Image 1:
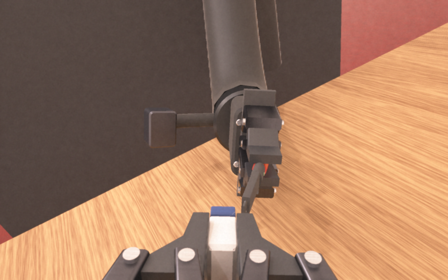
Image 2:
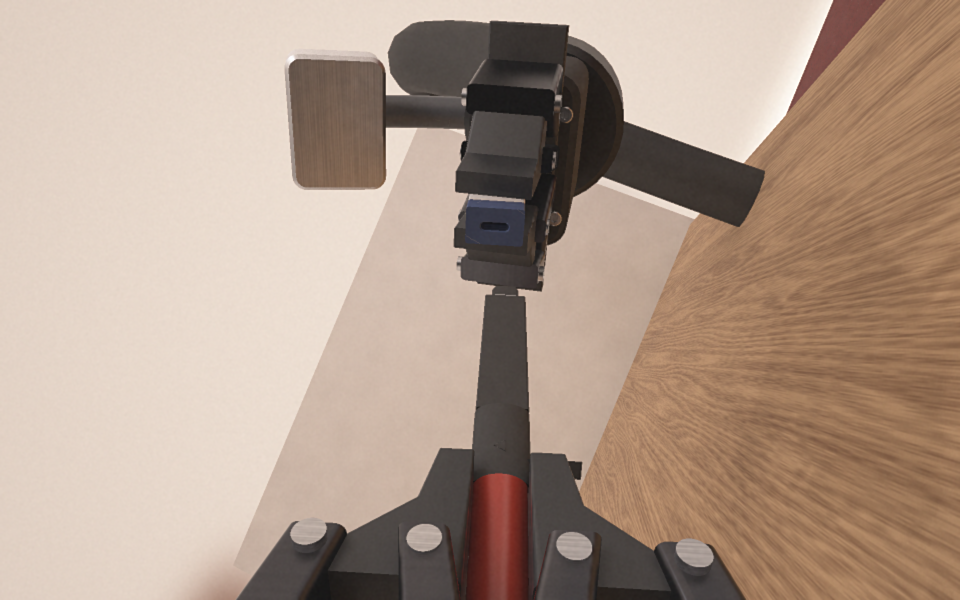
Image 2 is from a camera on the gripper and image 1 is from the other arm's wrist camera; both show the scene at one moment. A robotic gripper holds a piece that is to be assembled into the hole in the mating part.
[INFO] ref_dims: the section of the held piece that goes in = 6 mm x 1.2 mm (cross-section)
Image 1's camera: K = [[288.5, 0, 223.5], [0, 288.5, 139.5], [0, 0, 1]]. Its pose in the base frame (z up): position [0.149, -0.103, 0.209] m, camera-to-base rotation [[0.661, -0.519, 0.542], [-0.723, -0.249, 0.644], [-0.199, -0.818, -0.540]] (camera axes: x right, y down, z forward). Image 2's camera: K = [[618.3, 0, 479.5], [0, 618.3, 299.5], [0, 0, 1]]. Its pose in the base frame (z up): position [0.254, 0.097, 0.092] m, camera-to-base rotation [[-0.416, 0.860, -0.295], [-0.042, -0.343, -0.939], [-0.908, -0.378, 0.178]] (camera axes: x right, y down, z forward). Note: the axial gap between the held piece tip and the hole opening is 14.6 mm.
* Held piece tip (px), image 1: (243, 211)
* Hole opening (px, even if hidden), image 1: (222, 222)
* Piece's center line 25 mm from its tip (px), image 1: (252, 187)
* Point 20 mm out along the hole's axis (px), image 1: (223, 197)
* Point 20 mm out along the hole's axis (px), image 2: (491, 259)

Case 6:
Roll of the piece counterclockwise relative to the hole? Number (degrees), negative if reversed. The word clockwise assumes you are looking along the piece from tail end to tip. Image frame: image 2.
1
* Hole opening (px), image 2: (494, 226)

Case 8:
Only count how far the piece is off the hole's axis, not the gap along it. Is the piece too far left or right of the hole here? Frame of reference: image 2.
right

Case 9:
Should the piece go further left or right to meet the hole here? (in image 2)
left

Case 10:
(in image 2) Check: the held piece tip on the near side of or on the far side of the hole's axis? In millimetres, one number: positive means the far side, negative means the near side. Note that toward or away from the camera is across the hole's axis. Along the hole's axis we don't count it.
9

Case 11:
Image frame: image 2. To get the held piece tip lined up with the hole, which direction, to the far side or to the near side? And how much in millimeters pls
9 mm to the near side

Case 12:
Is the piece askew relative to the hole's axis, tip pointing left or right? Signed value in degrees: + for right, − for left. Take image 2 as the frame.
-1

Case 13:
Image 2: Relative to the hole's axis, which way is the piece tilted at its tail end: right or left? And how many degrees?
1° right

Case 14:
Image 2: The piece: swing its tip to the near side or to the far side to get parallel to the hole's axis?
Far side

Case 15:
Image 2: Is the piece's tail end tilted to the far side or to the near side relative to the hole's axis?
Far side
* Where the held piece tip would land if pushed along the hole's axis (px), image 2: (506, 262)
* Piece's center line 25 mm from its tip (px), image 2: (503, 369)
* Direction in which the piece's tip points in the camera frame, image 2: [0.05, -0.66, 0.75]
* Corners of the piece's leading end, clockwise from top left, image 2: (495, 285), (516, 286), (515, 289), (494, 289)
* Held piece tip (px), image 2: (505, 287)
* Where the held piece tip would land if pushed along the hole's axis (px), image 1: (245, 230)

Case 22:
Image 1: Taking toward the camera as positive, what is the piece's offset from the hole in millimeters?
-4 mm

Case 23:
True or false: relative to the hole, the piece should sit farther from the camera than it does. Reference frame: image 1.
False
